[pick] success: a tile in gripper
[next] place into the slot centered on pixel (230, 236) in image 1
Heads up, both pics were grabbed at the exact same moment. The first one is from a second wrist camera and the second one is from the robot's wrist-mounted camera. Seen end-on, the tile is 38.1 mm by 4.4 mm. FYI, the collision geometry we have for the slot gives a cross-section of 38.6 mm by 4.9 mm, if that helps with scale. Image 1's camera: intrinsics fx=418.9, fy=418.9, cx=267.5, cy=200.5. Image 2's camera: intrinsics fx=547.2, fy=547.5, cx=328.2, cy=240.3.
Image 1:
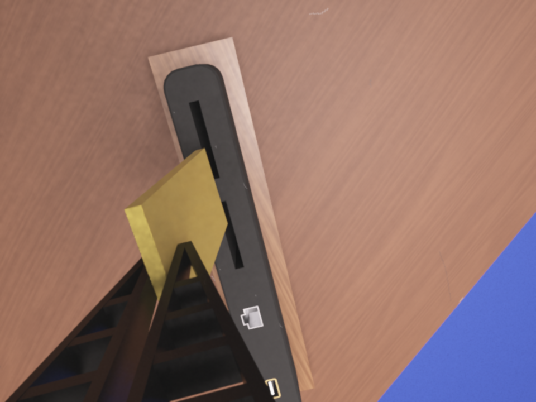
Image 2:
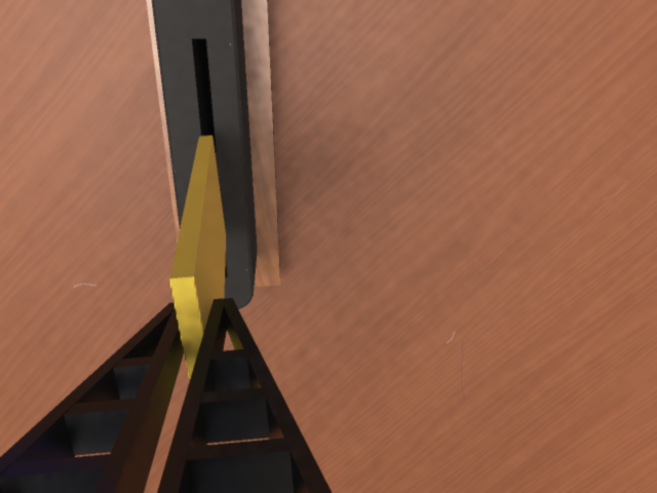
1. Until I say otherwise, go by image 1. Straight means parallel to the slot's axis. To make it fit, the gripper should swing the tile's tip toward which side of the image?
Left

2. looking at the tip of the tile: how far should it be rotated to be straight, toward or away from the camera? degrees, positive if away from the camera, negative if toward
-2°

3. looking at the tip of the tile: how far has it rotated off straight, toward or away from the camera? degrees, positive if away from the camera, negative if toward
+2°

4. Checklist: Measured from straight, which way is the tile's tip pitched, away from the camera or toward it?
The tip is pitched 2° away from the camera.

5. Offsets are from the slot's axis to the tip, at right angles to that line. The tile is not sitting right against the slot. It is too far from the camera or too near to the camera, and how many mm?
Too near to the camera, by 27.4 mm.

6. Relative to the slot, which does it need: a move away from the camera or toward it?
away

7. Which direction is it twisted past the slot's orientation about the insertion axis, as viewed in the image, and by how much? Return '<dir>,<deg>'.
counterclockwise,2

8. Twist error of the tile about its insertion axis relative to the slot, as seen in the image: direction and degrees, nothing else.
counterclockwise 2°

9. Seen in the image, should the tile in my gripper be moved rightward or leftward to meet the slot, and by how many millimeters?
Rightward, 12.1 mm
